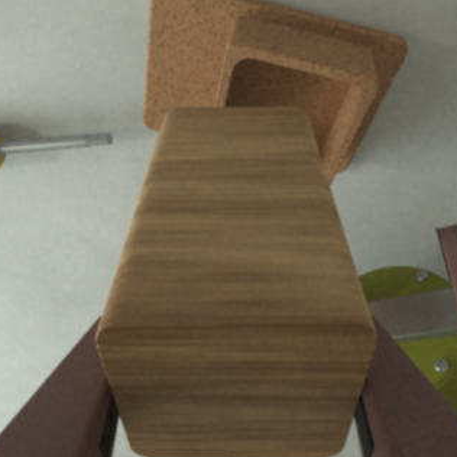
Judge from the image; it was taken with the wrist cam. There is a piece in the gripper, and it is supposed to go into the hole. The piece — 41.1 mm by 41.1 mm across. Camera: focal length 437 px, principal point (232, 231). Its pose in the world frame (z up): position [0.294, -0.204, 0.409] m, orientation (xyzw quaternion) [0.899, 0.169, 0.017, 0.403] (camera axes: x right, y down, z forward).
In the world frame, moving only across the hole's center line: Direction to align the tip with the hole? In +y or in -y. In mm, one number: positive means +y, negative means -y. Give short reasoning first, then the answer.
Move right ≈ 14.0 mm, along [0.96, 0.29, 0.00]
Move away from the camera ≈ 2.7 mm, along [0.29, -0.96, 0.00]
y: 14.0 × 0.29 + 2.7 × -0.96 = 1.5 mm
Final answer: +1.5
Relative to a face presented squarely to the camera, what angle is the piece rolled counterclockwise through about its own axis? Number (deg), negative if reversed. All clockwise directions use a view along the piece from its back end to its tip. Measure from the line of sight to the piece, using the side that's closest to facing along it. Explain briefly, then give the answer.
Across its tip, its midline runs from (168, 171) to (303, 170)
Square to the camera, that would run from (168, 171) to (303, 171)
So it's rolled about 0°
Final answer: 0
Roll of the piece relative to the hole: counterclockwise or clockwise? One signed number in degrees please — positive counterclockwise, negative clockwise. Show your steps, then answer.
Across its tip, its midline runs from (168, 171) to (303, 170)
Matched to the hole, that would run from (169, 158) to (300, 183)
So it's rolled about 13° counterclockwise
Final answer: +13
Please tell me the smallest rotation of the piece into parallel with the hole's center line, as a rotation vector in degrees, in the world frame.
[10, -3, 0]
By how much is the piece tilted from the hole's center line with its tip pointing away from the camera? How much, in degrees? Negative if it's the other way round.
+9
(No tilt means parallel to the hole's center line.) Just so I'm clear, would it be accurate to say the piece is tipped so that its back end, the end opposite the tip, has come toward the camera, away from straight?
Yes
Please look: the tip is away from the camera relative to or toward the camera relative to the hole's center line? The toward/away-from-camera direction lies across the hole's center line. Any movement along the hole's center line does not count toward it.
Toward
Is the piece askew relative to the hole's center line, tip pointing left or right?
Left
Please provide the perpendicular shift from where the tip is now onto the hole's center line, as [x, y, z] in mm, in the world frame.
[14.1, 1.4, 0.0]
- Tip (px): (236, 171)
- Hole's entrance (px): (283, 127)
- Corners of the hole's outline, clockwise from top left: (235, 53), (368, 87), (321, 186), (212, 161)
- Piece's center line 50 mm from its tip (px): (236, 289)
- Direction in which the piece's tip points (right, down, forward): [0.01, -0.62, 0.79]
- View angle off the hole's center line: 34°
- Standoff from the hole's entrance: 29.5 mm
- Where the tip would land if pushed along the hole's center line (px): (244, 117)
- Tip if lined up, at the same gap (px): (280, 182)
